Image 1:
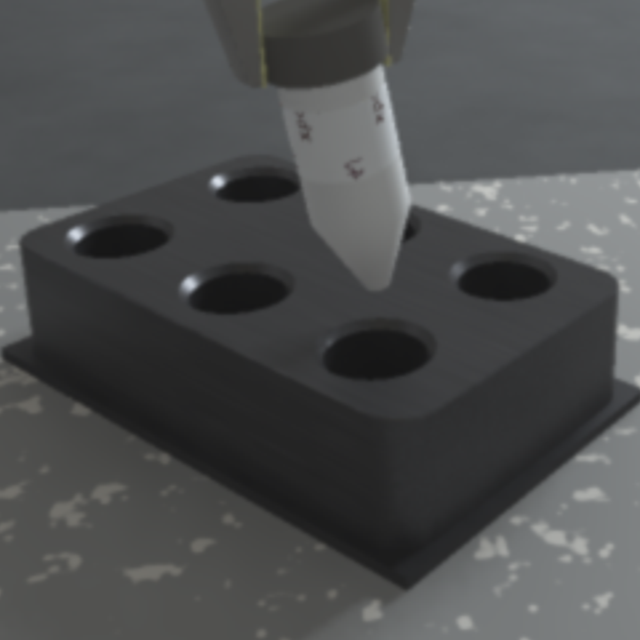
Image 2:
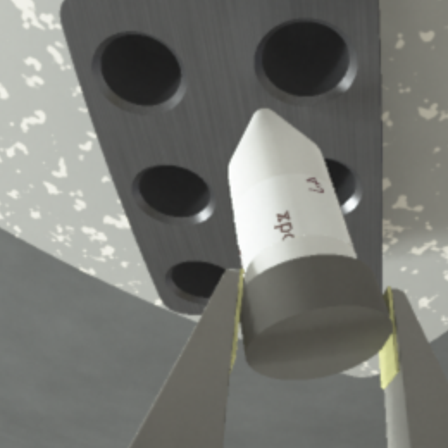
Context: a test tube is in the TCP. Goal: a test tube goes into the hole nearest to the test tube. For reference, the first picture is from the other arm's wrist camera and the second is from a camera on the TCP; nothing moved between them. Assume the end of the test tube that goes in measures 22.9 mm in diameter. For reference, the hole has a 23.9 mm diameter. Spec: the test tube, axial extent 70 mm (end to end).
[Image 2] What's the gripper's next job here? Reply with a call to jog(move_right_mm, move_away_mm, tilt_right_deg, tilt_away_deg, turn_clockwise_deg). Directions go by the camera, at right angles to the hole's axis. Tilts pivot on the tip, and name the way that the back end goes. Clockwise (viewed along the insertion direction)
jog(10.4, -12.4, -11, -1, 0)
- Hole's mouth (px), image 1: (375, 347)
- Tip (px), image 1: (377, 284)
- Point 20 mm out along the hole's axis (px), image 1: (373, 268)
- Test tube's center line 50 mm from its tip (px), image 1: (334, 95)
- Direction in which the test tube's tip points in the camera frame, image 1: [0.12, 0.88, 0.46]
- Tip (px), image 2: (264, 116)
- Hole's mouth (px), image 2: (305, 64)
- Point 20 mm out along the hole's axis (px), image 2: (305, 108)
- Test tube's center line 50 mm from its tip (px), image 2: (299, 265)
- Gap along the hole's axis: 7.8 mm
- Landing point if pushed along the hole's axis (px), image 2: (265, 100)
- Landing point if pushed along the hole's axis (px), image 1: (378, 313)
